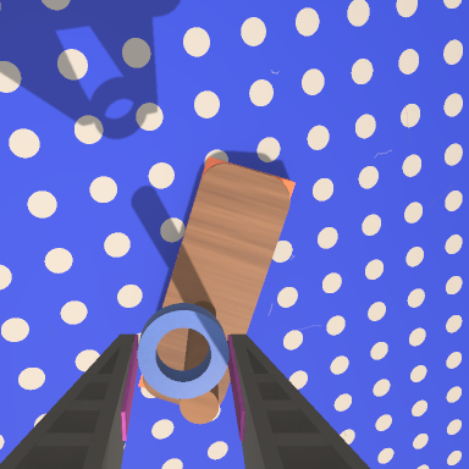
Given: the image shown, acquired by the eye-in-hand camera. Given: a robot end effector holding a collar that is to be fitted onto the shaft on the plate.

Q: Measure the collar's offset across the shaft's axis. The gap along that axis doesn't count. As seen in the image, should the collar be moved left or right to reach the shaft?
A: Right
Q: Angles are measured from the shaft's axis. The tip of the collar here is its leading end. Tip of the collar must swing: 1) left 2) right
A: 2
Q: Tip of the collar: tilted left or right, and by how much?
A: Left by 5°
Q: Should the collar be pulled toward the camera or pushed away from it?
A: pushed
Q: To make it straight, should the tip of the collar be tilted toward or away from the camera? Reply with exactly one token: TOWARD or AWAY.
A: TOWARD
